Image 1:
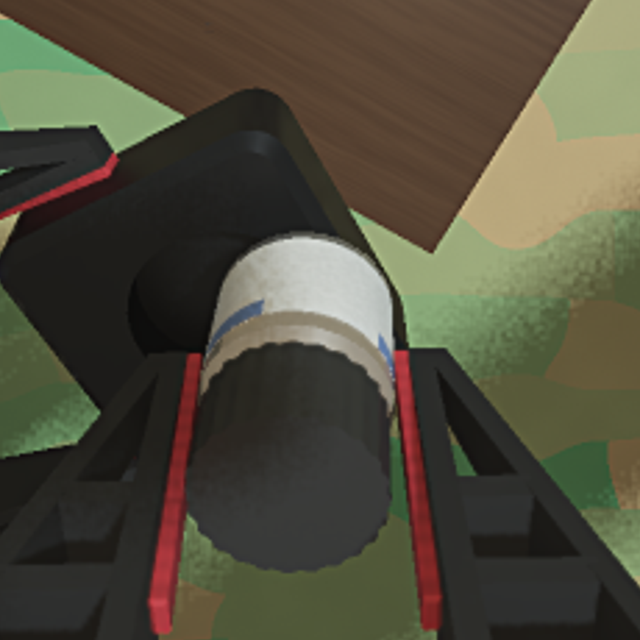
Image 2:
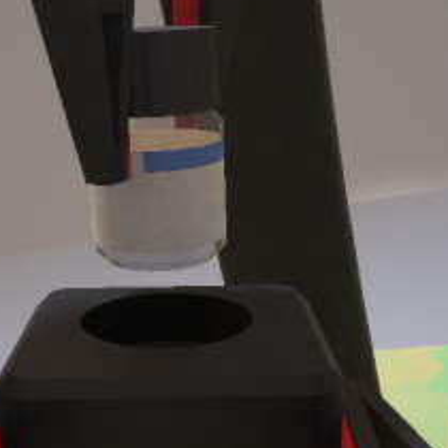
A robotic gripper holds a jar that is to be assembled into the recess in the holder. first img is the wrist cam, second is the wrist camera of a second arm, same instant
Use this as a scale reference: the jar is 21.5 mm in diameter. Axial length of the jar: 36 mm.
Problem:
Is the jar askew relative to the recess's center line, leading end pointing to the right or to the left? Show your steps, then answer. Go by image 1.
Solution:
Leading end at (306,298)
30 mm back along its center line: (290,457)
If it were straight, that would be at (306,458)
The difference has a component of 16.1 px to the left
At about 9.78 px/mm, that's 16.1 / 9.78 = 1.6 mm
Its back end leans asin(1.6 / 30) = 3° that way, so its leading end points to the right
Answer: Right
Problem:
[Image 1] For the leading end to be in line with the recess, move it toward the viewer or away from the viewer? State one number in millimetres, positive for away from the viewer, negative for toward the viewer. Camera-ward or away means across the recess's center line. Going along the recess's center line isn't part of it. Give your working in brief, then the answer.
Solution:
Image 1: leading end at (306,298), recess at (224,316)
Image 2: leading end at (161,254), recess at (166,317)
Let g be the gap along the axis, d the offset away from image 1's camera, and s the offset to the right in image 1
s ≈ 10.6 mm
In image 1 it looks -3.3 mm out along the axis: 0.56 g + 0.83 d - 0.05 s = -3.3
In image 2 it looks 10.4 mm out along the axis: 0.95 g - 0.18 d + 0.27 s = 10.4
Solving: g = 6.5 mm, d = -7.7 mm
Answer: 7.7
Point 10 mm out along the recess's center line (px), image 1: (219,360)
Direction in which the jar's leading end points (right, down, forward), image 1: [0.06, -0.47, 0.88]
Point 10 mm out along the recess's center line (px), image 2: (165,254)
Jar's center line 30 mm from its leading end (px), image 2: (151,68)
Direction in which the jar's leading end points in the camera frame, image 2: [0.04, 0.95, 0.31]
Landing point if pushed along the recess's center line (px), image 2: (162,292)
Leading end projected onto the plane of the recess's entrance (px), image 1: (306,271)
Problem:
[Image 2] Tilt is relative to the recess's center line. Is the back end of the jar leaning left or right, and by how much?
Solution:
Left, 2°
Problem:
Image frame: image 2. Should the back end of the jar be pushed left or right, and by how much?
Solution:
Right, 2°
